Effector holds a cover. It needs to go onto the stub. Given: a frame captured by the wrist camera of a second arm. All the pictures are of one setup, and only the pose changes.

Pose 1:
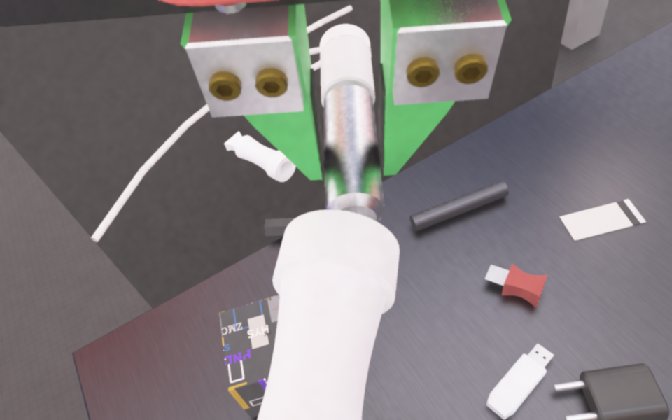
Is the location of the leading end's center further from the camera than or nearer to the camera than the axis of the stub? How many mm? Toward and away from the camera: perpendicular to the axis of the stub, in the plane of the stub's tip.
further, 0.3 mm

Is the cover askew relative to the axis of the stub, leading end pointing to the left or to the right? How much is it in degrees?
right, 10°

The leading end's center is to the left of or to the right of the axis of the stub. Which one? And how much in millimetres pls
left, 3.4 mm
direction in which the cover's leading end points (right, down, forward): [0.15, -0.79, 0.60]
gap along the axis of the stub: 6.9 mm

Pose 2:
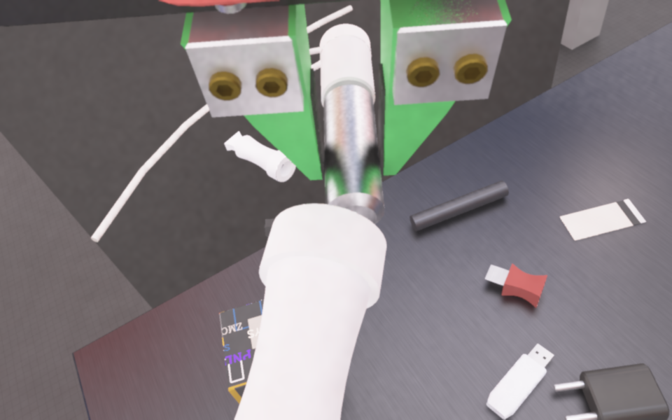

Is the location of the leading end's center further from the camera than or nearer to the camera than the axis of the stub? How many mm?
nearer, 0.2 mm

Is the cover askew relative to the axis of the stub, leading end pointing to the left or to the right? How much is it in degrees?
right, 12°

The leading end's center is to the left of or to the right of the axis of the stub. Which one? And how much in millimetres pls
left, 6.1 mm
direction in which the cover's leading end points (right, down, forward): [0.18, -0.80, 0.58]
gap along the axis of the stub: 5.4 mm

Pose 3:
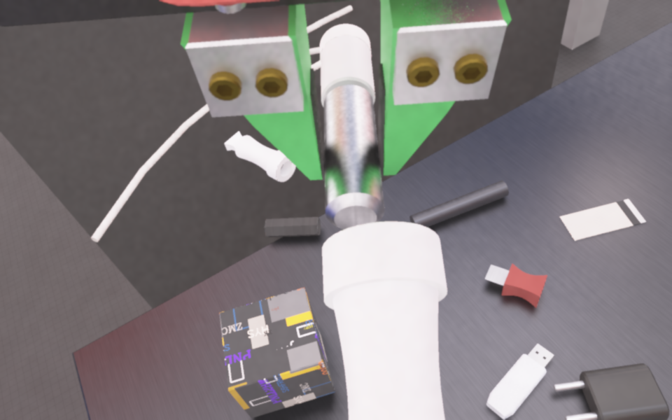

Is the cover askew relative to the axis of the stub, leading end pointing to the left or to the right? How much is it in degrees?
0°

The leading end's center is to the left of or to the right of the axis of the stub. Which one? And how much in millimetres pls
right, 5.1 mm
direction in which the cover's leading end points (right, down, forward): [-0.05, -0.90, 0.44]
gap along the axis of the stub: 8.0 mm

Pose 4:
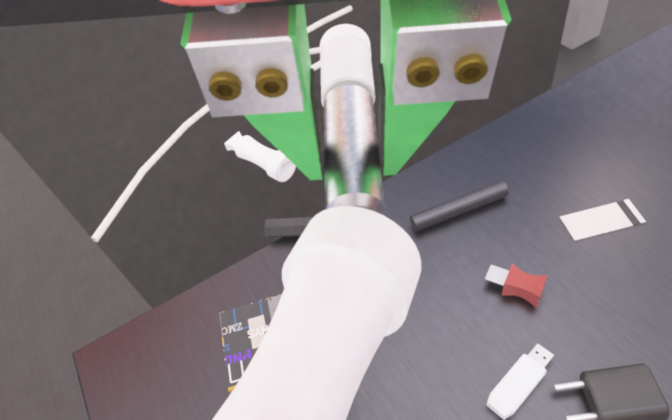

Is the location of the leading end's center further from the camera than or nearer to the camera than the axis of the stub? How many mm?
nearer, 3.4 mm

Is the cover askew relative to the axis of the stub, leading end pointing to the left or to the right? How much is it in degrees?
right, 21°

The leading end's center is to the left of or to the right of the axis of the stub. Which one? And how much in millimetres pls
right, 0.8 mm
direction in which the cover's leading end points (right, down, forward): [0.34, -0.61, 0.72]
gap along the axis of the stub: 12.1 mm

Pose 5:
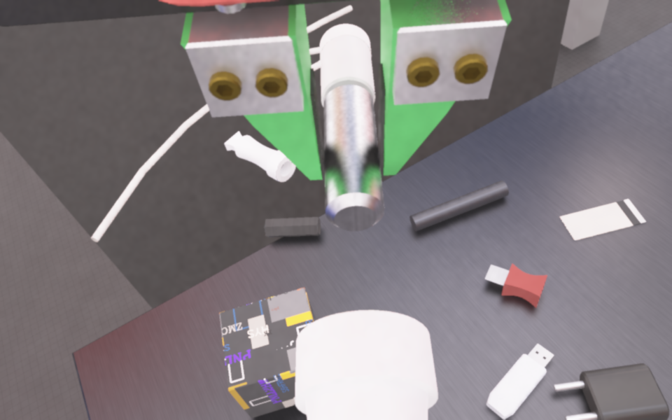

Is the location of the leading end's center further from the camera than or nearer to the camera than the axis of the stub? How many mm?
0.0 mm

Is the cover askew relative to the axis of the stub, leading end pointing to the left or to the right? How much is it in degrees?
0°

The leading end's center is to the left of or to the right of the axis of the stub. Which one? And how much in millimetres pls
0.0 mm
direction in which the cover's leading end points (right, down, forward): [-0.03, -0.79, 0.61]
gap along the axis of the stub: 29.8 mm
